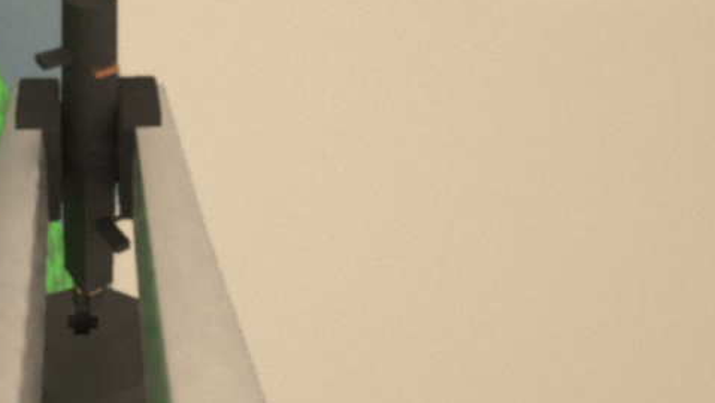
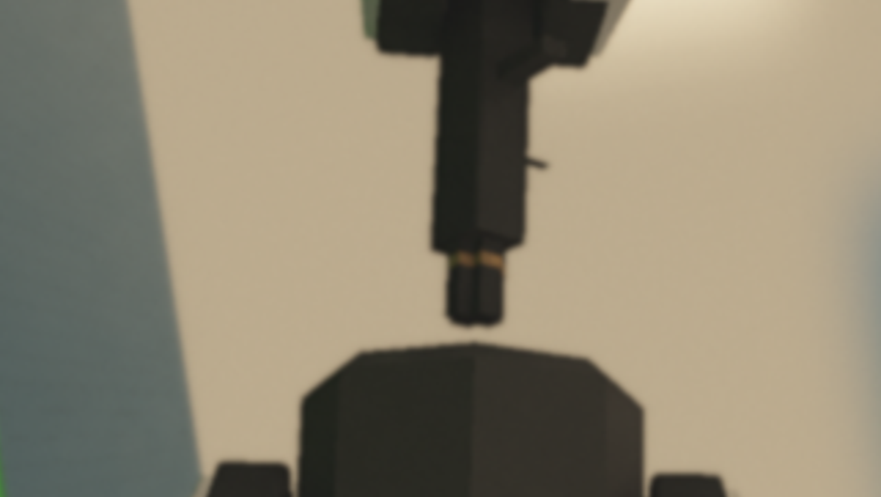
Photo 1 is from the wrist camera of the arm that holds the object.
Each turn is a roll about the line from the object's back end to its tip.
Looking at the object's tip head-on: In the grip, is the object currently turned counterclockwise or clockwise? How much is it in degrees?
clockwise, 29°

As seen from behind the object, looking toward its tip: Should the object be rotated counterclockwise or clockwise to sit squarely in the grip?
clockwise

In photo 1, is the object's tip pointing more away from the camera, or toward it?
away
